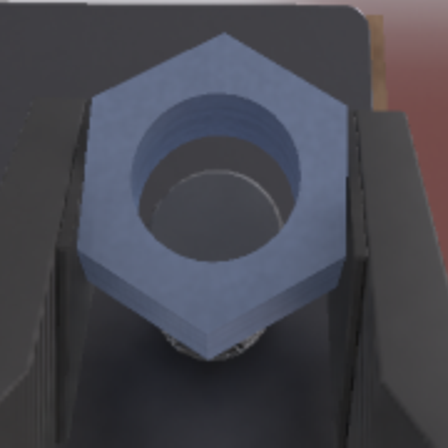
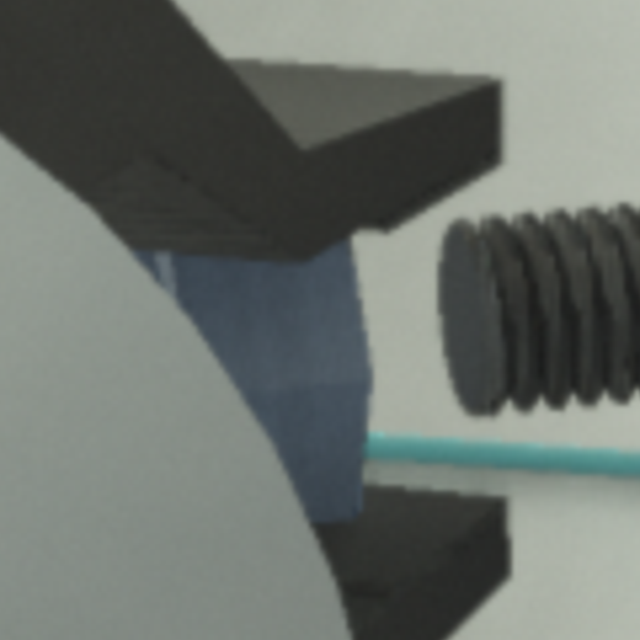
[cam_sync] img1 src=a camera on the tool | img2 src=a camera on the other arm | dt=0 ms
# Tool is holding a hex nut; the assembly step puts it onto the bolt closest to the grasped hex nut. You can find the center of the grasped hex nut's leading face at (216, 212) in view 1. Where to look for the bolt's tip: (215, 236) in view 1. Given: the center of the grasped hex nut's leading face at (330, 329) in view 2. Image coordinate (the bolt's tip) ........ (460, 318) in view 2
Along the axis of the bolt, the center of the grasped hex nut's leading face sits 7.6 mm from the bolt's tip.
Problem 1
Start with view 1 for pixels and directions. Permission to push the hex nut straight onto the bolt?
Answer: Yes. It's lined up and straight, so slide it straight on.
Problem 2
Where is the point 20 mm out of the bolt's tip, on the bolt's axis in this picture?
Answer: (217, 165)
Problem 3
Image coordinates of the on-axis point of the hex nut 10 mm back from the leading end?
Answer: (216, 175)
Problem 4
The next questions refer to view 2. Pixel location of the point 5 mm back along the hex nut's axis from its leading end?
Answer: (243, 338)
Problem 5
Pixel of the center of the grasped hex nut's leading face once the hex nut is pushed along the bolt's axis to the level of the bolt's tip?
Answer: (460, 318)
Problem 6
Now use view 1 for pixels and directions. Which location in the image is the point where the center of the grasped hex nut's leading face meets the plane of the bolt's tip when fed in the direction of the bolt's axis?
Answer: (216, 236)
